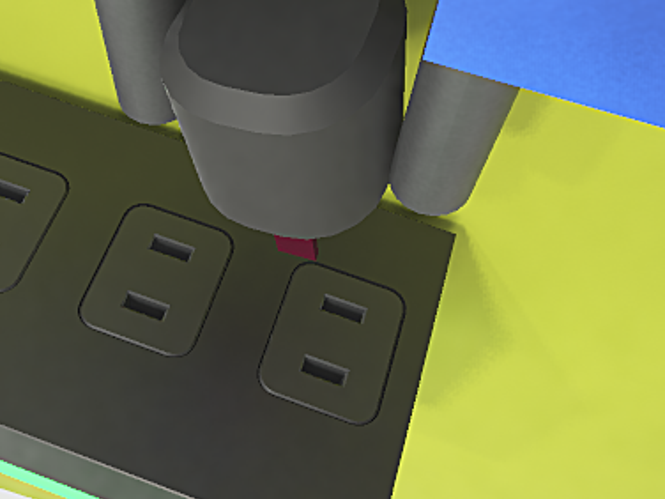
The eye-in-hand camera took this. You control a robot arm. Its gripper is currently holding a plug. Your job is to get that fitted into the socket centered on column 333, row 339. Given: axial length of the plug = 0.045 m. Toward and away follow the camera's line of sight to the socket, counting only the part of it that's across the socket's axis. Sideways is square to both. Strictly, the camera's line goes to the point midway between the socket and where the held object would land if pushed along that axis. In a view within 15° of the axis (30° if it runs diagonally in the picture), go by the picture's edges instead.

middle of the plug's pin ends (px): (311,219)
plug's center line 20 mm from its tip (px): (299,146)
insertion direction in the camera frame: [-0.08, 0.47, 0.88]
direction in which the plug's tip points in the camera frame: [0.17, 0.47, 0.87]
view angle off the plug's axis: 31°
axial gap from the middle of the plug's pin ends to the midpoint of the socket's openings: 22.5 mm
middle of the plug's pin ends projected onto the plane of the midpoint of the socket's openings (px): (292,279)
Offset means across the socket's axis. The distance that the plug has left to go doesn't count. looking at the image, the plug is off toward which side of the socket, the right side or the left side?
the left side
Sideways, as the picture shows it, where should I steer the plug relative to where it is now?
Further right
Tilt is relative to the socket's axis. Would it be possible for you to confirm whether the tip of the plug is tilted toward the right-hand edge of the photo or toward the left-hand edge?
It is tilted toward the right-hand edge.
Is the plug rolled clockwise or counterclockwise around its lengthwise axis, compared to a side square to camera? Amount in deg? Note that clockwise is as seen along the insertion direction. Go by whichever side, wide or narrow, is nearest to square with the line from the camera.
28° clockwise
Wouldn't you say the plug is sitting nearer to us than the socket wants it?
No
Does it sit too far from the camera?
Yes.
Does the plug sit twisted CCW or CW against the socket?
It sits twisted 3° CW.
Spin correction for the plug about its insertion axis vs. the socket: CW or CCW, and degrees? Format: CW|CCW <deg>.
CCW 3
